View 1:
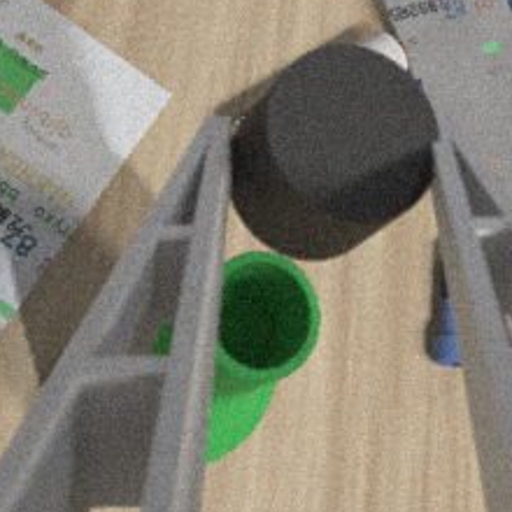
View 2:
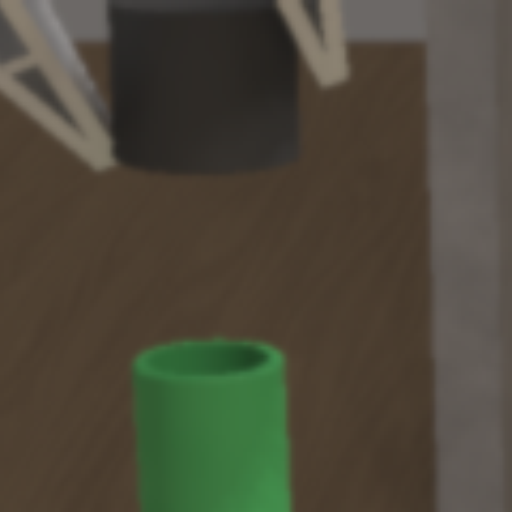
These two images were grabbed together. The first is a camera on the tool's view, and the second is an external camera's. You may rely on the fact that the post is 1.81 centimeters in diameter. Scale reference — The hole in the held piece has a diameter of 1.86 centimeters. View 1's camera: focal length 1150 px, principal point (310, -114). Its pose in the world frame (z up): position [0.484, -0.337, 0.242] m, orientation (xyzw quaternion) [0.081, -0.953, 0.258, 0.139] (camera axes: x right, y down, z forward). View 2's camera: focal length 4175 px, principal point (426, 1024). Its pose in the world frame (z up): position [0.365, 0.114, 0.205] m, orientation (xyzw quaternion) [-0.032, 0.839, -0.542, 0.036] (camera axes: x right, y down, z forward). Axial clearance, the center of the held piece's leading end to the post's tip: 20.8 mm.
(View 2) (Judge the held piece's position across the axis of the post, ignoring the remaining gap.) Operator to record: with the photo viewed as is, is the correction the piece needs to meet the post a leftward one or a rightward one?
Leftward
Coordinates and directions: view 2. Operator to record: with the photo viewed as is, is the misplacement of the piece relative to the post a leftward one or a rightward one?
Rightward
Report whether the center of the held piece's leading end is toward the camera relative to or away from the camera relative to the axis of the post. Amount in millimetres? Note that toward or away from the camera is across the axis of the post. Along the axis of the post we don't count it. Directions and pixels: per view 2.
away, 15 mm
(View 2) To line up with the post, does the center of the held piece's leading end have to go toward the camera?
yes
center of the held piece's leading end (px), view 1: (305, 176)
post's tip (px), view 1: (261, 314)
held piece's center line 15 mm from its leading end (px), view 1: (344, 140)
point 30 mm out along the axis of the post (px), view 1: (328, 275)
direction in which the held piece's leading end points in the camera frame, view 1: [-0.33, 0.50, 0.80]
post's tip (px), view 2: (207, 359)
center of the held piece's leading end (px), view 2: (206, 158)
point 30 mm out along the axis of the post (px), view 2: (195, 107)
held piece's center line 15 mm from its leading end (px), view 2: (203, 31)
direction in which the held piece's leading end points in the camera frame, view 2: [0.00, 0.93, 0.37]
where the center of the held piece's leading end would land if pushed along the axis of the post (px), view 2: (214, 327)
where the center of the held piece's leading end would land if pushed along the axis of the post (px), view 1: (263, 212)
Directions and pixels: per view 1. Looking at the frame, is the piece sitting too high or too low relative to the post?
Too high
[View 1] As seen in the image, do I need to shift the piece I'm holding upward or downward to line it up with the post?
downward
